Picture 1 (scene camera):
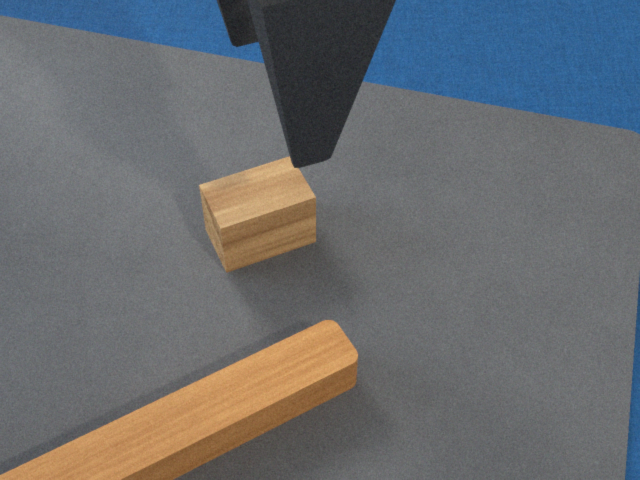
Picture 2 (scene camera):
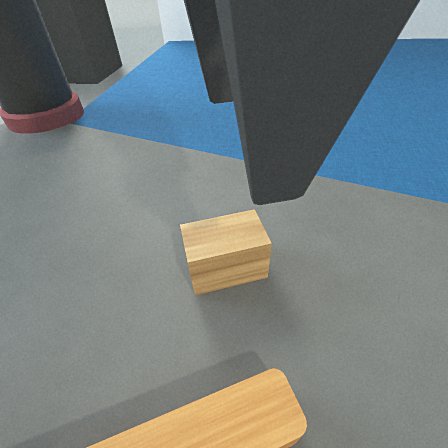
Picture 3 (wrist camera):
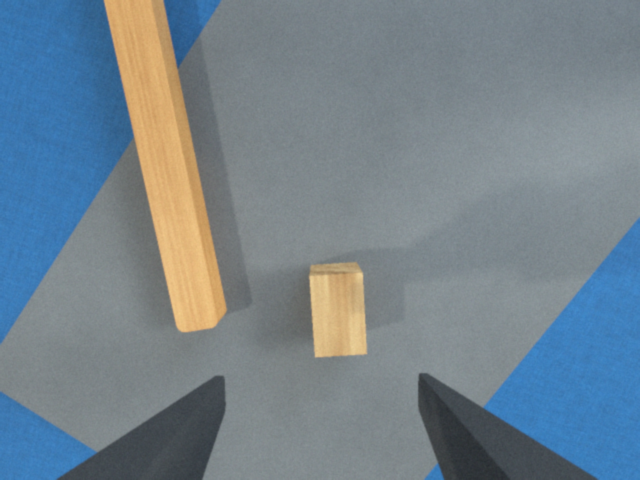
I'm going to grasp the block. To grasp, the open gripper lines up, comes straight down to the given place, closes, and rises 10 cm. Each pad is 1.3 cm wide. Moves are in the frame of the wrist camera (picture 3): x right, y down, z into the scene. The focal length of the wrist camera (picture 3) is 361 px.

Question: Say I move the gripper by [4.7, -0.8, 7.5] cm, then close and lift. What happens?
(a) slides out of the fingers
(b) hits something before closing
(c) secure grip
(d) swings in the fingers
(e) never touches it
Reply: b

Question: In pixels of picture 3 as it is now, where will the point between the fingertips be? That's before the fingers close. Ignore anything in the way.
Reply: [402, 323]

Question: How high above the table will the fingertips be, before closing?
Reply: 1.7 cm

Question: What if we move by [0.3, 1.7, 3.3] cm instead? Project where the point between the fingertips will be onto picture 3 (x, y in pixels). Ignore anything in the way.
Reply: [326, 397]
